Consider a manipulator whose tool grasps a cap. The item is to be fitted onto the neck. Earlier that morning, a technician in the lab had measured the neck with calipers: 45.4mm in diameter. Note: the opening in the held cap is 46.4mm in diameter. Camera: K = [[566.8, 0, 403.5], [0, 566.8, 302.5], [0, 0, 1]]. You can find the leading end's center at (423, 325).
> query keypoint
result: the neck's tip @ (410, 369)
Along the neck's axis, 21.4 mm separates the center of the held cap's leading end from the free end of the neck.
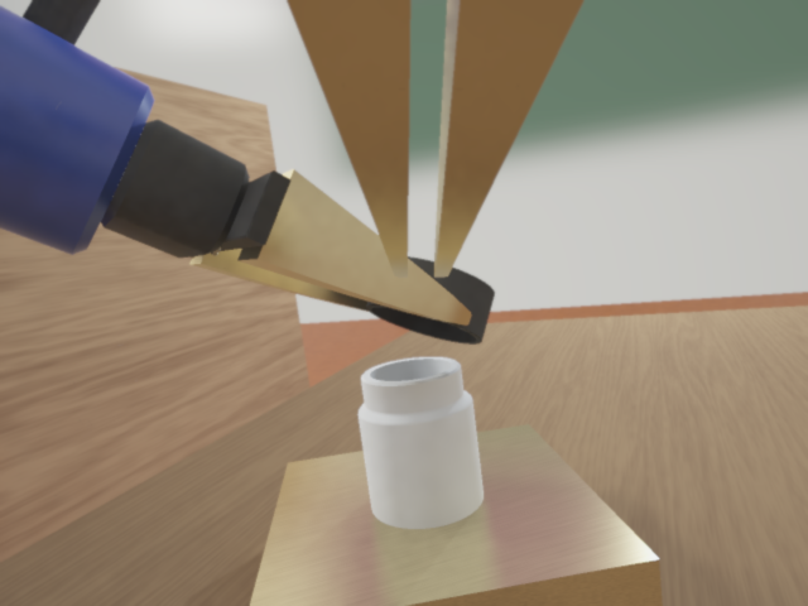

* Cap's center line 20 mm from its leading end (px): (436, 282)
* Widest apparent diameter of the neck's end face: 96 px
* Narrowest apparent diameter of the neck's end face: 23 px
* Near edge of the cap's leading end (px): (432, 317)
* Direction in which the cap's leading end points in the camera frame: [-0.29, 0.94, -0.19]
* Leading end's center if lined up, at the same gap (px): (404, 323)
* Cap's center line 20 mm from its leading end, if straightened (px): (417, 279)
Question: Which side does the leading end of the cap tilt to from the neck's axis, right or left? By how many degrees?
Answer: Left, 24 deg
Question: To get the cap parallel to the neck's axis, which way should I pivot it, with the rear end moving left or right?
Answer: Left
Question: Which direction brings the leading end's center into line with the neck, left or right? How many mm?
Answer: Left, 8.1 mm
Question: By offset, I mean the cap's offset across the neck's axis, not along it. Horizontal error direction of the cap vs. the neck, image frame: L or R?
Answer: R
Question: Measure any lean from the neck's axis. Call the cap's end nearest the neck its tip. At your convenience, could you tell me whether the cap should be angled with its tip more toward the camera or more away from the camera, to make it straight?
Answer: Away
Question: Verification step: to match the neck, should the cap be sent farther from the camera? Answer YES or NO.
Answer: YES
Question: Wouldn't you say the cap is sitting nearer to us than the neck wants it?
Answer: Yes
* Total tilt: 30 deg
